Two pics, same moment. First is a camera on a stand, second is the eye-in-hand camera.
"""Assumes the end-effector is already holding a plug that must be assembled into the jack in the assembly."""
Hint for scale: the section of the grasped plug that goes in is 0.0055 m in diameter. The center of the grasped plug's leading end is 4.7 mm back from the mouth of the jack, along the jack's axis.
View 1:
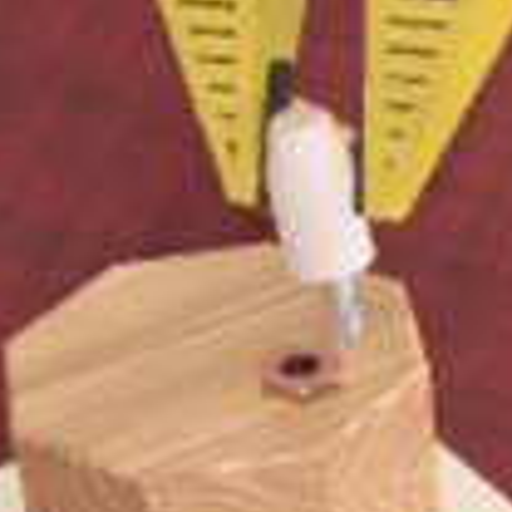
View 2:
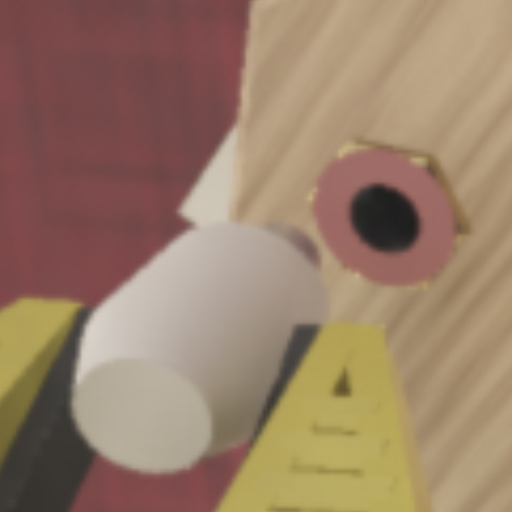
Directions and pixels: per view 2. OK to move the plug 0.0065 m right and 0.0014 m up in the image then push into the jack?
No. Swing the plug's rear end 6.9° left and 2.2° up in the image, pivoting on its tip. Then make that move, and push it straight in.
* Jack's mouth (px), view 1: (300, 366)
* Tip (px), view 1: (346, 334)
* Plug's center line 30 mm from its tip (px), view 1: (300, 131)
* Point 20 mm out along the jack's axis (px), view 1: (284, 237)
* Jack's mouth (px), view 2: (385, 219)
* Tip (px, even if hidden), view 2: (286, 253)
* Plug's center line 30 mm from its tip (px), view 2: (153, 405)
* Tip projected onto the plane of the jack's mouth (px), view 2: (309, 238)
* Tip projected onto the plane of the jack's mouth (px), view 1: (349, 364)
